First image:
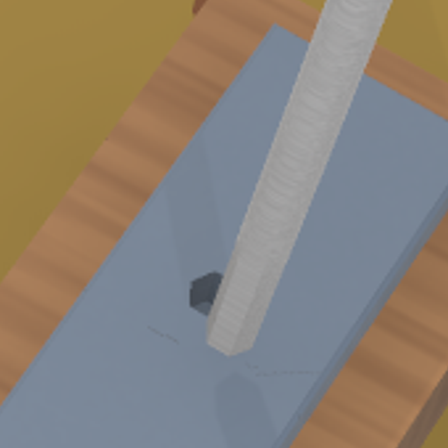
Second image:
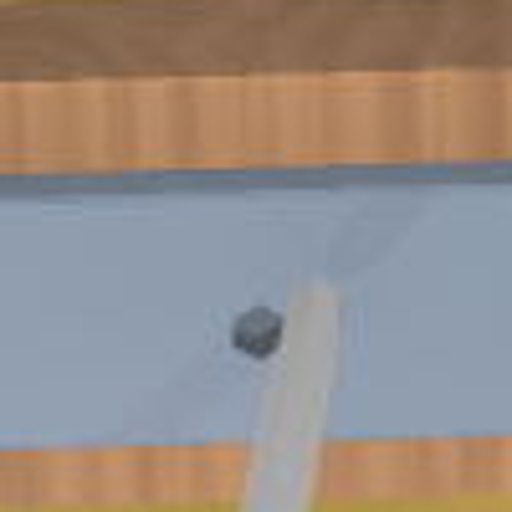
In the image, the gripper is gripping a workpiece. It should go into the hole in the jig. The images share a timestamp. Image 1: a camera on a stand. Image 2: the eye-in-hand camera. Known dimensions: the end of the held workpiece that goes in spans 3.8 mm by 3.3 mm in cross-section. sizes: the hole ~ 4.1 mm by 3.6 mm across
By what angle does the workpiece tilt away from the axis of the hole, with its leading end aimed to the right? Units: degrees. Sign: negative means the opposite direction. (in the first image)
-2.7
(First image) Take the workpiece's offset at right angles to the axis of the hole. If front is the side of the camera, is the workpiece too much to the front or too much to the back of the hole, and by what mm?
Too much to the front, 4.3 mm.
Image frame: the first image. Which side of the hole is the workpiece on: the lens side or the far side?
the lens side
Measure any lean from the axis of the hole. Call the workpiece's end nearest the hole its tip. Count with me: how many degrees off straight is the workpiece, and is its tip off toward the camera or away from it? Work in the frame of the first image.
9.8 degrees, toward the camera.
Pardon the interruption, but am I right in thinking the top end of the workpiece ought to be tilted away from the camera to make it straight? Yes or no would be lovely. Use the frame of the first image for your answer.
No
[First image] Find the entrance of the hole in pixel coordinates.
[214, 295]
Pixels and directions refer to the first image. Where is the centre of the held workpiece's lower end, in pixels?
[228, 337]
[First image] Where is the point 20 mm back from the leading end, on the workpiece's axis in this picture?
[298, 155]
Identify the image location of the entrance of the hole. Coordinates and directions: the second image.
[259, 332]
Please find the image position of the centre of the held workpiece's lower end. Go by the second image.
[316, 302]
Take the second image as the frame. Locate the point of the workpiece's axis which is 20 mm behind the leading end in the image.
[295, 409]
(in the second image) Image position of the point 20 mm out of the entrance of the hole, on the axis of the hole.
[290, 440]
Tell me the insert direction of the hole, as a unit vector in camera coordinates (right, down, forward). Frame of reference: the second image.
[0.00, -0.32, 0.95]
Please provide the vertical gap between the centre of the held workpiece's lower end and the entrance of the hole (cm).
0.23
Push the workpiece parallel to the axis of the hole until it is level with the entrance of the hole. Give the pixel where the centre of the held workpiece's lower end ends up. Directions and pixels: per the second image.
[312, 291]
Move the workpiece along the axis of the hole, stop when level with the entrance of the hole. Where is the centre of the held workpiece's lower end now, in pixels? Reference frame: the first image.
[223, 352]
